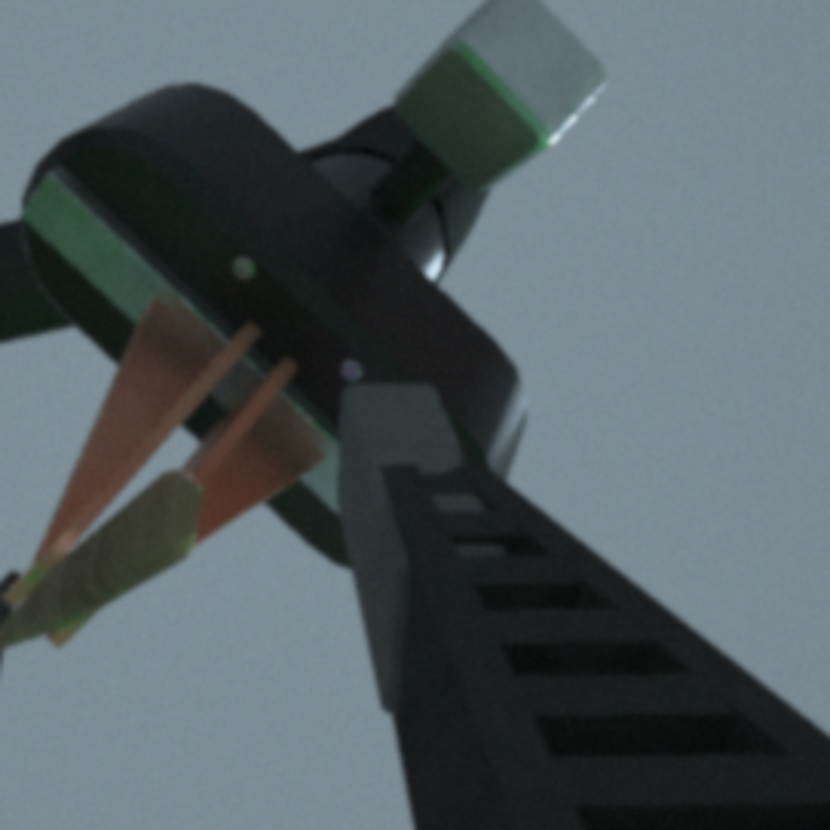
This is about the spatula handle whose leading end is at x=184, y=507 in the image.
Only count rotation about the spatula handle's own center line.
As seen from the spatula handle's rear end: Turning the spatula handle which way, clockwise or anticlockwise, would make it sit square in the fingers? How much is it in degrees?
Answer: anticlockwise, 30°

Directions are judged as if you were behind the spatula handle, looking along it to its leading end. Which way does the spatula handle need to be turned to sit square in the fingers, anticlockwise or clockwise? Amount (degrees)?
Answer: anticlockwise, 30°

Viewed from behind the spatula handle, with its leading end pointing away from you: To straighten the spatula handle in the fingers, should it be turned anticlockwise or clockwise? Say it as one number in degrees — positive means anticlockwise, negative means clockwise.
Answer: 30

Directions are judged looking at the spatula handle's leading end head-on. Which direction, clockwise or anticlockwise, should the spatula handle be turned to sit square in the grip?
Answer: clockwise
